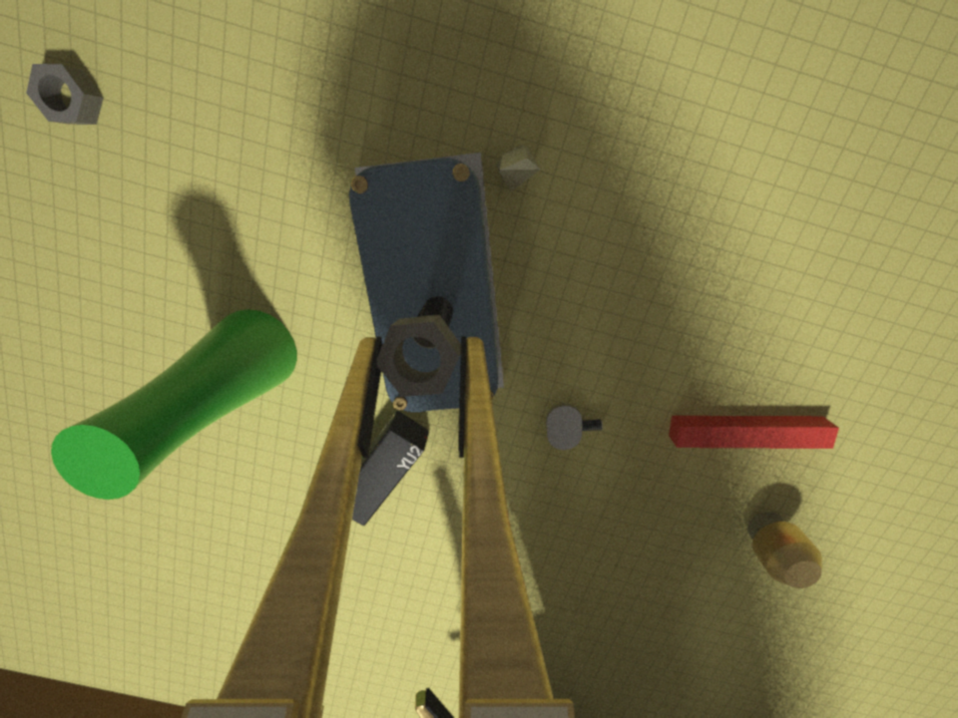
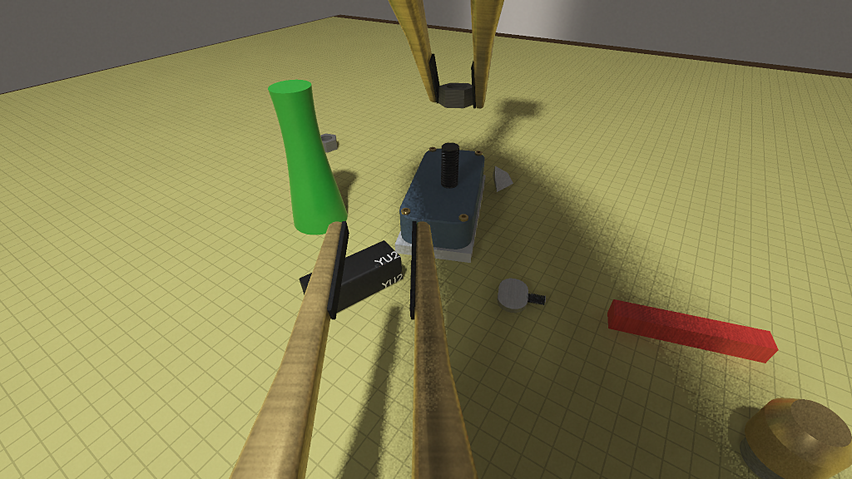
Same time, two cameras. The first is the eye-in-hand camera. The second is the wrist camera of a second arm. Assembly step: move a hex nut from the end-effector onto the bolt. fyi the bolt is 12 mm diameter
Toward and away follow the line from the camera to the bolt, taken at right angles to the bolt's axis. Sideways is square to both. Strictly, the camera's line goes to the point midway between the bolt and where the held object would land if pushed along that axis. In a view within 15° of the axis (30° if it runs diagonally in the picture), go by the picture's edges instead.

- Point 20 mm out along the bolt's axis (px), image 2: (451, 115)

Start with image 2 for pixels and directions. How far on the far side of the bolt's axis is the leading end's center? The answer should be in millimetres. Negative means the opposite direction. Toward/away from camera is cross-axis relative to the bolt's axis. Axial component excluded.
2.3
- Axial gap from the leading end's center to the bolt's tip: 26.4 mm
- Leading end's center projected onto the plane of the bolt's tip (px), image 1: (435, 323)
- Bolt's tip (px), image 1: (428, 332)
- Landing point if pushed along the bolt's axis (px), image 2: (455, 144)
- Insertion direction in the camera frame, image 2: [0.02, 0.77, 0.64]
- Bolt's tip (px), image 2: (450, 146)
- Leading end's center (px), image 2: (456, 104)
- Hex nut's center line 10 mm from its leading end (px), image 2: (457, 86)

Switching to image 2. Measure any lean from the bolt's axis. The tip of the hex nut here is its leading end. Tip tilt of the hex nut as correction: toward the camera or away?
As correction, the tip should be tilted 6° away from the camera.

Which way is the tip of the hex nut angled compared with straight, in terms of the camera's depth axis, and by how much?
Toward the camera, 6°
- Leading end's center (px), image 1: (424, 350)

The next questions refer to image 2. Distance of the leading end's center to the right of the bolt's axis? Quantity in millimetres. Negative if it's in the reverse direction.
3.1

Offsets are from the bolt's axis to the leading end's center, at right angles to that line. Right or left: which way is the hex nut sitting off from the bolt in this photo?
right

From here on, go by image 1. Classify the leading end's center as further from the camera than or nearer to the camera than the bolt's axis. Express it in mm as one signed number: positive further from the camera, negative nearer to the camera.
-3.7
